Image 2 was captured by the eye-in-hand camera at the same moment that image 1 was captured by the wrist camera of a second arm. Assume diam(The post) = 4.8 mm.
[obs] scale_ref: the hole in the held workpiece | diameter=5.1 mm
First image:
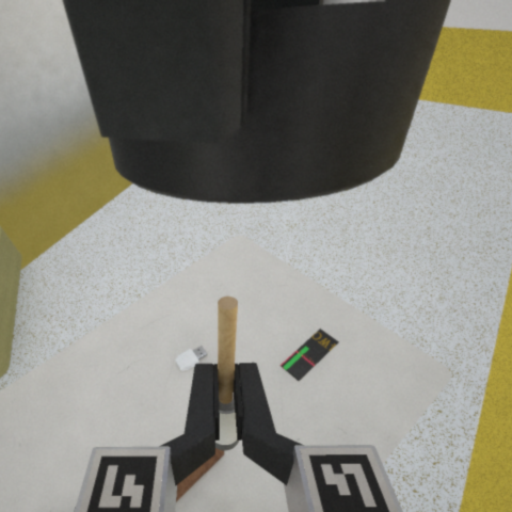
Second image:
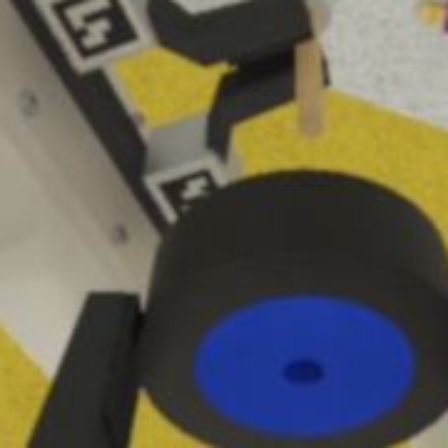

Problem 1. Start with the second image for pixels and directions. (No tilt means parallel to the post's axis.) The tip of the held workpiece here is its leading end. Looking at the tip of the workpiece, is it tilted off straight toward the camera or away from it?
Away
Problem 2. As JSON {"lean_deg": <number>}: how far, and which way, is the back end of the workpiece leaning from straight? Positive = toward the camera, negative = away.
{"lean_deg": 2}
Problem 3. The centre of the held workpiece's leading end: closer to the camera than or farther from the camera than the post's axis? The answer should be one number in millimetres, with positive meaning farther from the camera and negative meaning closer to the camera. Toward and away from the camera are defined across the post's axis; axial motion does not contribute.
3
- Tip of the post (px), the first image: [227, 302]
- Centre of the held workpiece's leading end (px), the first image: [249, 152]
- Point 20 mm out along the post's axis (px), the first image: [230, 222]
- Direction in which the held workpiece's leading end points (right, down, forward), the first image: [0.06, 0.74, 0.67]
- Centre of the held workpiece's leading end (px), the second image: [300, 283]
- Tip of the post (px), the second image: [310, 126]
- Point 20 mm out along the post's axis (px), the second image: [313, 204]
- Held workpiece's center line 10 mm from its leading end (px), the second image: [302, 339]
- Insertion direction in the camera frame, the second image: [0.02, -0.66, 0.76]
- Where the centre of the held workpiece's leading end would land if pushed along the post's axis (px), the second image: [299, 142]
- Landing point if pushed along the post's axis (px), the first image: [239, 310]
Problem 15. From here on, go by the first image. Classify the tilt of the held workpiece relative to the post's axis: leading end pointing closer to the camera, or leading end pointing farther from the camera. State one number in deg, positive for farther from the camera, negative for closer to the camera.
-1
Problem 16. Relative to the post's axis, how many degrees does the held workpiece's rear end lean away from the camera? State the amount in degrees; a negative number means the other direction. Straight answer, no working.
1
